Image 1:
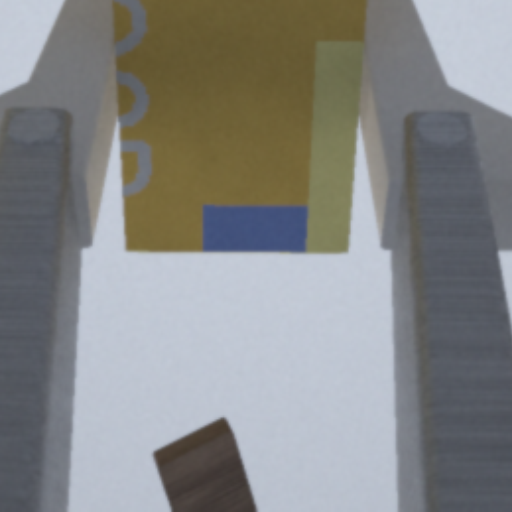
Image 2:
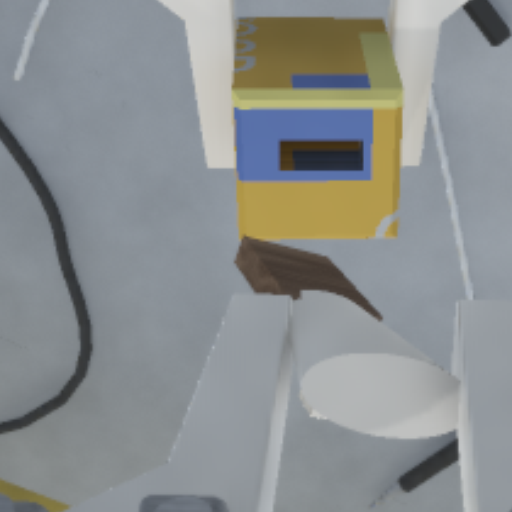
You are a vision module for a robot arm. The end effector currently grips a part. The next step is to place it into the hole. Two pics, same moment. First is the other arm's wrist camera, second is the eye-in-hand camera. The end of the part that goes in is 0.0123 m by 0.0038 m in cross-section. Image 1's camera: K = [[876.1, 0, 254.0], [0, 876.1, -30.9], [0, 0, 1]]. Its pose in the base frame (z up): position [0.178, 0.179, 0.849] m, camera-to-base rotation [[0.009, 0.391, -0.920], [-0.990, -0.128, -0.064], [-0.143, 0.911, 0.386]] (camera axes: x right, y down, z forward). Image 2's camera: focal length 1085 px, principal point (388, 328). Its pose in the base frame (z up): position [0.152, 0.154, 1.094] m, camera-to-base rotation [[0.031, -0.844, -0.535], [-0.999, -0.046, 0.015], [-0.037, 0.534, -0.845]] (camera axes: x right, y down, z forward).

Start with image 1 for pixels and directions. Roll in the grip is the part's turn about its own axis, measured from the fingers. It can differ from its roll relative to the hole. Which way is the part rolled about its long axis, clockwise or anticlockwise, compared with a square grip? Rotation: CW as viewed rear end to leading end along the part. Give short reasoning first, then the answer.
Across its leading end, its midline runs from (156, 459) to (227, 423)
Square in the fingers, that would run from (155, 449) to (229, 432)
So it's rolled about 19° clockwise
Answer: Clockwise

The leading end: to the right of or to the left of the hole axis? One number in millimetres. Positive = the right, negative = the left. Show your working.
Leading end at (192, 441), hole at (241, 204)
Gap along the axis ≈ 41.8 mm
Pushed straight in, it lands at (188, 220)
Its miss has a component of 52.2 px to the left
Scale that way ≈ 7.35 px/mm
Offset = 52.2 / 7.35 = 7.1 mm
Answer: -7.1

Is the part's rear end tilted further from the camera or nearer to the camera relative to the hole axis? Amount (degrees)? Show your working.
Leading end at (192, 441)
10 mm back along its center line: (208, 493)
If it were straight, that would be at (193, 486)
The difference has a component of 9.4 px nearer to the camera
At about 5.99 px/mm, that's 9.4 / 5.99 = 1.6 mm
Its rear end leans asin(1.6 / 10) = 9° that way, so its leading end points further from the camera
Answer: 9 deg nearer

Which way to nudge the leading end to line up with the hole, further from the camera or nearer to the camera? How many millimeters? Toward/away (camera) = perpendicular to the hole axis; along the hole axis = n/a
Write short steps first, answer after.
Image 1: leading end at (192, 441), hole at (241, 204)
Image 2: leading end at (280, 258), hole at (321, 155)
Let g be the gap along the axis, d the offset away from image 1's camera, and s the offset to the right in image 1
s ≈ -7.1 mm
In image 1 it looks 35.1 mm out along the axis: 0.79 g - 0.62 d - 0.02 s = 35.1
In image 2 it looks 13.0 mm out along the axis: 0.4 g + 0.91 d + 0.11 s = 13.0
Solving: g = 41.7 mm, d = -3.2 mm
Answer: 3.2 mm further

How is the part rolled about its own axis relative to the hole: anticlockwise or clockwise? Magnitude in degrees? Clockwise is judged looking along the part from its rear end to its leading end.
21 deg clockwise

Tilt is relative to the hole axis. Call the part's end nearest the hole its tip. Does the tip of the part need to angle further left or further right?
Further right

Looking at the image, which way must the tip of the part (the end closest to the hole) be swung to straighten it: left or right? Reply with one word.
right
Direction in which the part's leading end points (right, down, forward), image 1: [-0.24, -0.94, -0.24]
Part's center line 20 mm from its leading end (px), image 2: (324, 313)
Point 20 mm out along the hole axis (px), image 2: (326, 208)
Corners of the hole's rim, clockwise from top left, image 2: (279, 140), (363, 139), (362, 170), (279, 170)
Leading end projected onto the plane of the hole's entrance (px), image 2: (279, 136)
